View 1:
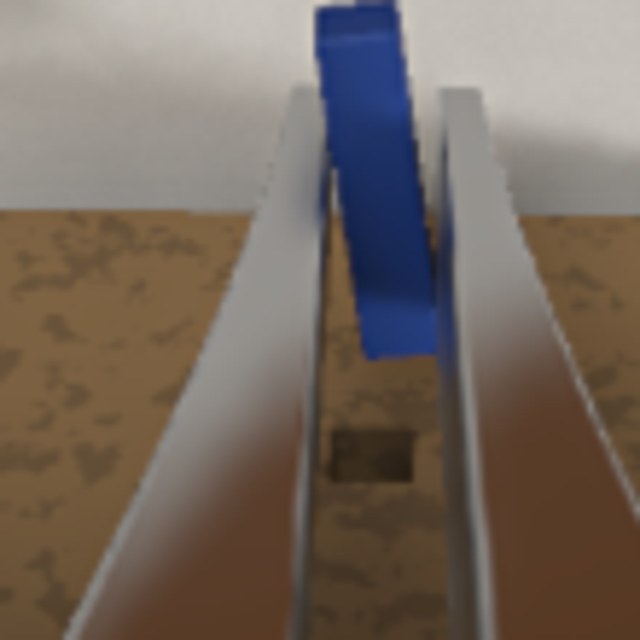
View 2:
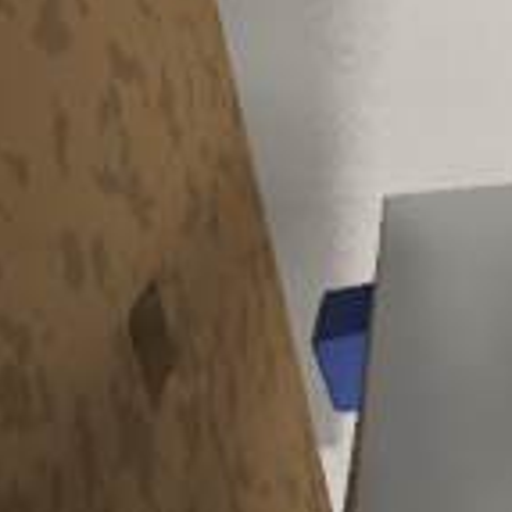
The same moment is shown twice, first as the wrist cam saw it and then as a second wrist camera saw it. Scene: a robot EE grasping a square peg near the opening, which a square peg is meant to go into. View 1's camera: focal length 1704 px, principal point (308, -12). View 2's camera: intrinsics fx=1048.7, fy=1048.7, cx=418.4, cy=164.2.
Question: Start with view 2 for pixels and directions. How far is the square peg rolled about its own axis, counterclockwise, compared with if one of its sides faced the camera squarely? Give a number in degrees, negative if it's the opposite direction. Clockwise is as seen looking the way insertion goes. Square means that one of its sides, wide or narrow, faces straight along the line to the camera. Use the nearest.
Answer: 33
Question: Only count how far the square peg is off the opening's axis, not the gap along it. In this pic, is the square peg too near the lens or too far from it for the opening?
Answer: Too far
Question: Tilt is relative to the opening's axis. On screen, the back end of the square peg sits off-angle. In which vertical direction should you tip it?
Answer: Down
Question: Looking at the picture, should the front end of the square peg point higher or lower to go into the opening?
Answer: higher
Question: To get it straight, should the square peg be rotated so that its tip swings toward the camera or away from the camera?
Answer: Toward the camera
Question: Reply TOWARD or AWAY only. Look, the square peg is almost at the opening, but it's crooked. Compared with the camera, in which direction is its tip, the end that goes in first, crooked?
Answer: AWAY
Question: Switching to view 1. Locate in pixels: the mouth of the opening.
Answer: (370, 451)
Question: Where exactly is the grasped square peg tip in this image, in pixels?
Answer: (402, 335)
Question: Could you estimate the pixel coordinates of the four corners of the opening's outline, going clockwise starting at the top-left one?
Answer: (331, 423), (415, 424), (411, 481), (323, 479)
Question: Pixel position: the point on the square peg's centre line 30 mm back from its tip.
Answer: (361, 56)
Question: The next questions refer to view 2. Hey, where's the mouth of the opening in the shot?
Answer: (156, 341)
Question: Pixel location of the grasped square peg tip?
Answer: (327, 352)
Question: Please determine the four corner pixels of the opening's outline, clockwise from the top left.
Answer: (157, 270), (181, 358), (156, 416), (128, 322)
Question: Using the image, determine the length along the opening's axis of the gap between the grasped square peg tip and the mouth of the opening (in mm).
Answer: 13.0 mm
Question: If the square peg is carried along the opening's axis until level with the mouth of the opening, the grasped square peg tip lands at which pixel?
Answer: (169, 372)
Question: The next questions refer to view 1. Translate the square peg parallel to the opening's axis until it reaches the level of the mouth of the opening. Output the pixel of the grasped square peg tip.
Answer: (406, 446)
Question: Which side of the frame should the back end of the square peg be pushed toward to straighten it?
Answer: Right
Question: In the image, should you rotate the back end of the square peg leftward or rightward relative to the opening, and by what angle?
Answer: Rightward, 5°
